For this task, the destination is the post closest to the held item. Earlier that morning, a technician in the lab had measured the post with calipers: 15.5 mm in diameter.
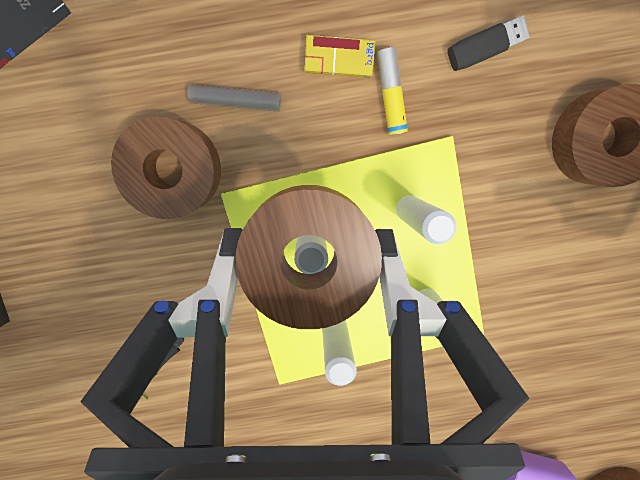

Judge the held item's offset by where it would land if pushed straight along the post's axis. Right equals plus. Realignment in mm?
1 mm
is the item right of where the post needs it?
no
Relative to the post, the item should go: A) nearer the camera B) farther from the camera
B
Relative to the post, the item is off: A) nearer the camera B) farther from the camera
A
